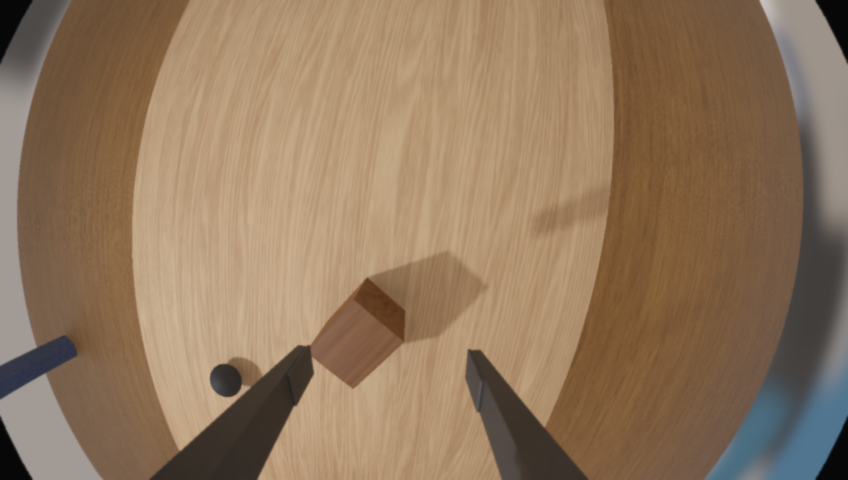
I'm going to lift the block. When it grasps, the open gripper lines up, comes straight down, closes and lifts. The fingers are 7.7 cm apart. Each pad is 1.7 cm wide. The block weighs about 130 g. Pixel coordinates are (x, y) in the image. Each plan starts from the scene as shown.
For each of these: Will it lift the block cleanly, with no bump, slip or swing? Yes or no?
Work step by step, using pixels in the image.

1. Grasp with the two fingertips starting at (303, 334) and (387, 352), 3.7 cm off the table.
Way in: clear.
The fingers overlap it by 3.2 cm from their tips.
Width at the pads: 6.0 cm
Once gripped, the pads press on it about 15° from head-on.
Weight: about 130 g
Center of mass: (359, 330), 1.8 cm horizontally from the middle of where it's gripped
The pads can hold that.
Answer: Yes

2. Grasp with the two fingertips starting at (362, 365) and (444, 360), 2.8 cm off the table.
Way in: a finger hits the block at (354, 388).
Answer: No

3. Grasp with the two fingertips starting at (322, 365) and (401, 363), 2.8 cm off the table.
Way in: clear.
The fingers overlap it by 4.1 cm from their tips.
They meet a corner or a slope.
That's too steep for friction to hold.
Answer: No

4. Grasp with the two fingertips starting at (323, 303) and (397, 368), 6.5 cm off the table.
Way in: clear.
The fingers overlap it by 0.3 cm from their tips.
Width at the pads: 4.9 cm
Once gripped, the pads press on it head-on.
Weight: about 130 g
Center of mass: (359, 330), 0.9 cm horizontally from the middle of where it's gripped
The pads can hold that.
Answer: Yes

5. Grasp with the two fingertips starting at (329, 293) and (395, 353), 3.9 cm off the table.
Way in: clear.
The fingers overlap it by 2.9 cm from their tips.
Width at the pads: 4.9 cm
Once gripped, the pads press on it head-on.
Weight: about 130 g
Center of mass: (359, 330), 0.7 cm horizontally from the middle of where it's gripped
The pads can hold that.
Answer: Yes

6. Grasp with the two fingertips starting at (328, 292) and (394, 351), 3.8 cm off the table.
Way in: clear.
The fingers overlap it by 3.0 cm from their tips.
Width at the pads: 4.9 cm
Once gripped, the pads press on it head-on.
Weight: about 130 g
Center of mass: (359, 330), 0.8 cm horizontally from the middle of where it's gripped
The pads can hold that.
Answer: Yes

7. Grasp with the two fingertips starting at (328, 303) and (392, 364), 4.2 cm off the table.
Way in: clear.
The fingers overlap it by 2.6 cm from their tips.
Width at the pads: 4.9 cm
Once gripped, the pads press on it head-on.
Weight: about 130 g
Center of mass: (359, 330), 0.1 cm horizontally from the middle of where it's gripped
The pads can hold that.
Answer: Yes

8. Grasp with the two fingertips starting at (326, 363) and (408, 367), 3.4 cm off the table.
Way in: clear.
The fingers overlap it by 3.5 cm from their tips.
They meet a corner or a slope.
That's too steep for friction to hold.
Answer: No
